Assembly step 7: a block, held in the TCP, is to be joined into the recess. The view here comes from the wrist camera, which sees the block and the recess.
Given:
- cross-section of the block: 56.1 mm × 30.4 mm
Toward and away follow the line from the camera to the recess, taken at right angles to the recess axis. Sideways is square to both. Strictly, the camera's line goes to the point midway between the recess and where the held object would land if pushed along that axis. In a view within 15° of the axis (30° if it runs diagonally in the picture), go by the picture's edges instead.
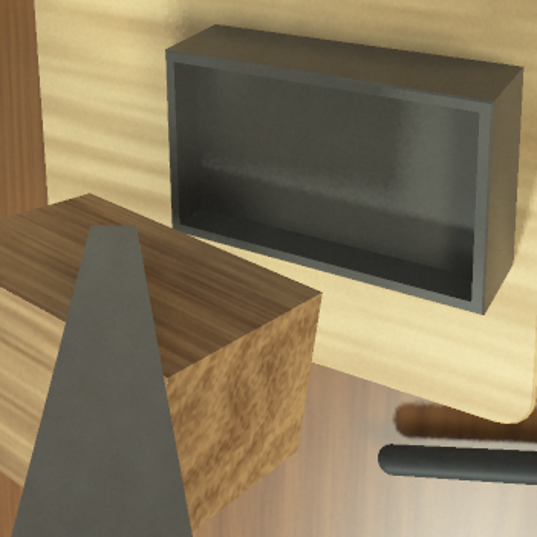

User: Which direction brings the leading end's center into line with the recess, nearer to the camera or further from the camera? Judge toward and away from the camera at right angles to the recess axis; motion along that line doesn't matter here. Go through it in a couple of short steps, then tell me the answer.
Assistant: Leading end at (185, 311), recess at (313, 174)
Gap along the axis ≈ 17.8 mm
Pushed straight in, it lands at (230, 270)
Its miss has a component of 125.6 px further from the camera
Scale that way ≈ 3.94 px/mm
Offset = 125.6 / 3.94 = 31.9 mm
Answer: Nearer
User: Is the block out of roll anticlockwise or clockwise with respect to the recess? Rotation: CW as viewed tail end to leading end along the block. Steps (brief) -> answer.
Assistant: Across its leading end, its midline runs from (175, 384) to (196, 238)
Matched to the recess, that would run from (180, 386) to (191, 236)
So it's rolled about 4° clockwise
Answer: Clockwise
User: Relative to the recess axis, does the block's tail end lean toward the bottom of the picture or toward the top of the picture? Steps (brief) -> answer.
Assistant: Leading end at (185, 311)
30 mm back along its center line: (80, 362)
If it were straight, that would be at (94, 397)
The difference has a component of 35.0 px toward the top of the picture
At about 6.03 px/mm, that's 35.0 / 6.03 = 5.8 mm
Its tail end leans asin(5.8 / 30) = 11° that way, so its leading end points toward the bottom of the picture
Answer: Up
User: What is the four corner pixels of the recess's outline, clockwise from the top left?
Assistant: (173, 61), (479, 112), (471, 302), (179, 224)
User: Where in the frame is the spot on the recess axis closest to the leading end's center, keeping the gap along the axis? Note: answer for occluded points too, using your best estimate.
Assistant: (271, 211)
